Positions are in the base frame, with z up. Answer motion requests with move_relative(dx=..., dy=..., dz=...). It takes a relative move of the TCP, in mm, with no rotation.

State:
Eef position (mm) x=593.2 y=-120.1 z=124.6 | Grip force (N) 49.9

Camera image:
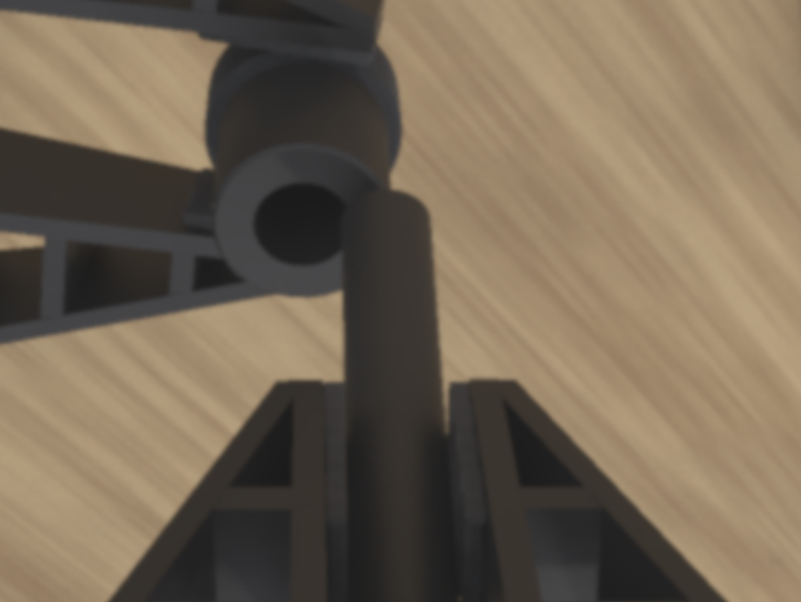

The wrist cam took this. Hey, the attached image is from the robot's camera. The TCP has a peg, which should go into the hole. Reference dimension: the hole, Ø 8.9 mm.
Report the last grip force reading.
49.9 N
